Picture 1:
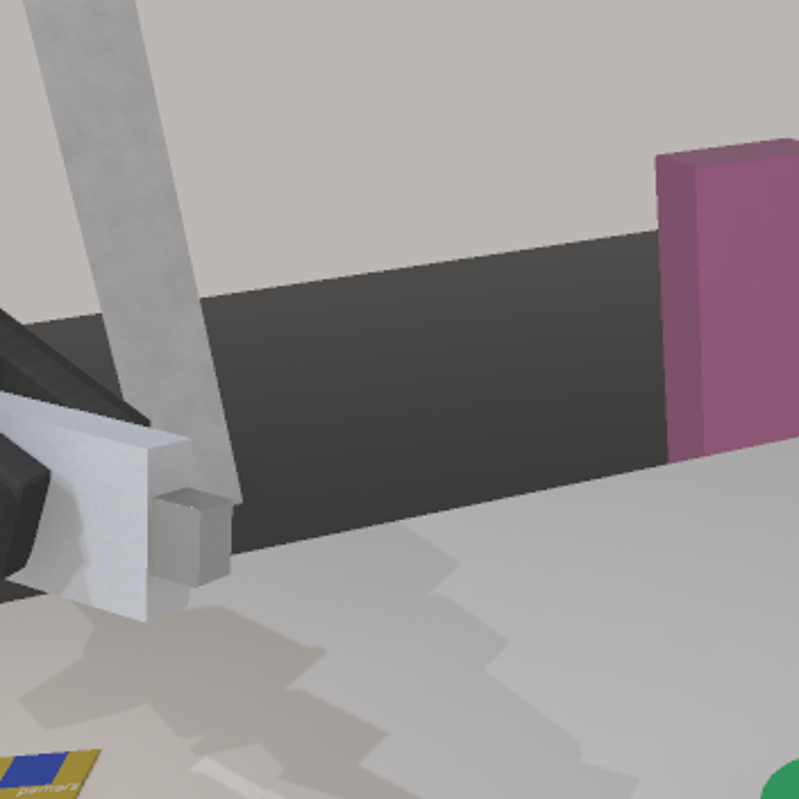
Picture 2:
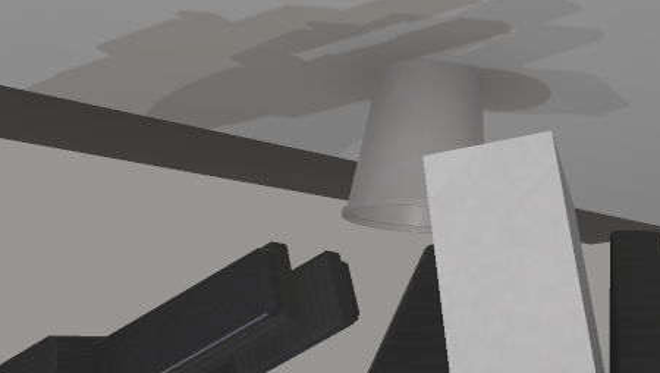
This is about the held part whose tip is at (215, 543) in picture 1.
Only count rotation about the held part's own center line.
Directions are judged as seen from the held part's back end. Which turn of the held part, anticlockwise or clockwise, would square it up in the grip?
Clockwise
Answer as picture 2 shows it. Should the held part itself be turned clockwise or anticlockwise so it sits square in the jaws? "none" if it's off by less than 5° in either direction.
Clockwise
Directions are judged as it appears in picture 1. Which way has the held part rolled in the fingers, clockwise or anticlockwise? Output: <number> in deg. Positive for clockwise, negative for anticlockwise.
11.6
